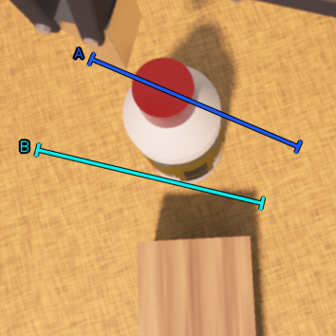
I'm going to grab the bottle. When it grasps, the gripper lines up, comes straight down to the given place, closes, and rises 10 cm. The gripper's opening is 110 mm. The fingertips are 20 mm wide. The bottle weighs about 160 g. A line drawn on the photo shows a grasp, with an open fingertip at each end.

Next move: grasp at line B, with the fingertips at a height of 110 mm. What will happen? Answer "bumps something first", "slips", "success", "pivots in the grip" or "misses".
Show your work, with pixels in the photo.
Open fingertips: (37, 149) and (262, 203)
Way in: clear.
Between the pads: nothing. They close 12 mm to the side of it.
Answer: misses
